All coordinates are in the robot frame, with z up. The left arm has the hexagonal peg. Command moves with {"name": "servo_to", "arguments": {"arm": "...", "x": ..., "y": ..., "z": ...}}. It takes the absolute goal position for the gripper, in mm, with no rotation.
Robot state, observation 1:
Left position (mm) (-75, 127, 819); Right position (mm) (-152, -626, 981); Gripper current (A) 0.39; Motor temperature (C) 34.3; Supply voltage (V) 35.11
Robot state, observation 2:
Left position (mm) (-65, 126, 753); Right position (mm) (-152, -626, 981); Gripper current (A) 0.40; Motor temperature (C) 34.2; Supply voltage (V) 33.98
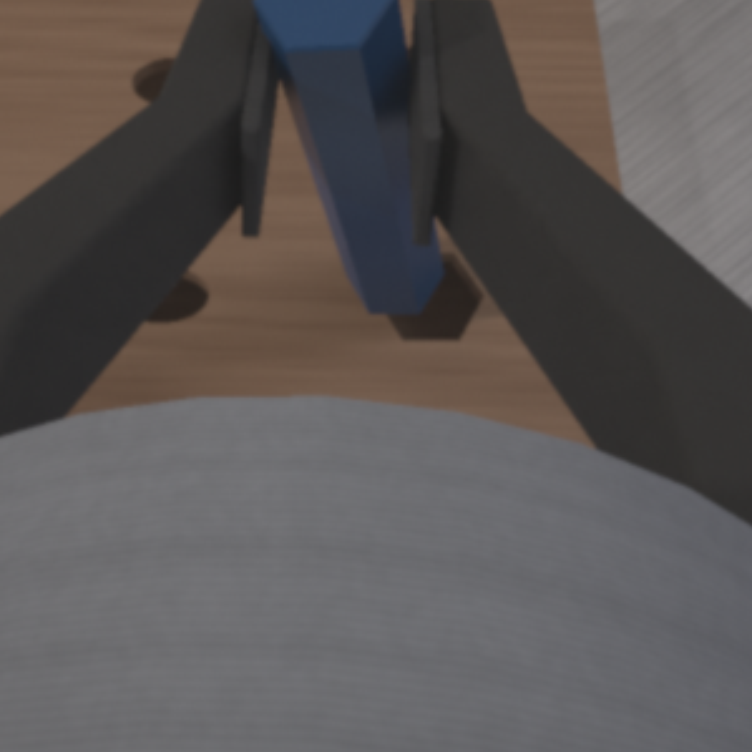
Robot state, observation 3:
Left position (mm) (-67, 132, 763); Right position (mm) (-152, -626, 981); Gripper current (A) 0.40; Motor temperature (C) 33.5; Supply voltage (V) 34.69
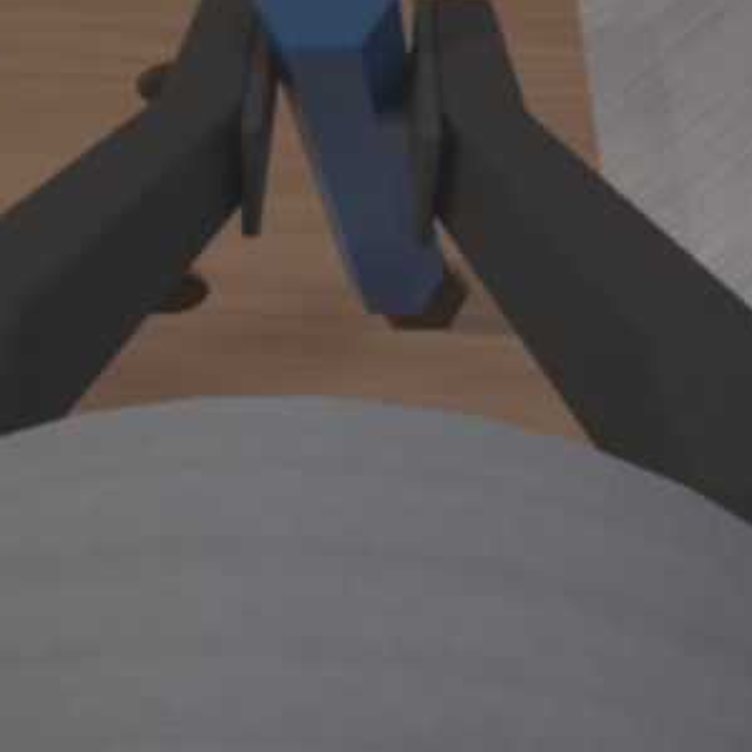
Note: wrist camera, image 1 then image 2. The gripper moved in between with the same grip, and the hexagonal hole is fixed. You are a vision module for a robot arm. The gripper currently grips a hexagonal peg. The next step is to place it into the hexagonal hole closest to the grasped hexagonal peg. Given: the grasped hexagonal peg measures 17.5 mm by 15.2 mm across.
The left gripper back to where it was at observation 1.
{"name": "servo_to", "arguments": {"arm": "left", "x": -75, "y": 127, "z": 819}}

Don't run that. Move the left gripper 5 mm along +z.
{"name": "servo_to", "arguments": {"arm": "left", "x": -67, "y": 132, "z": 768}}
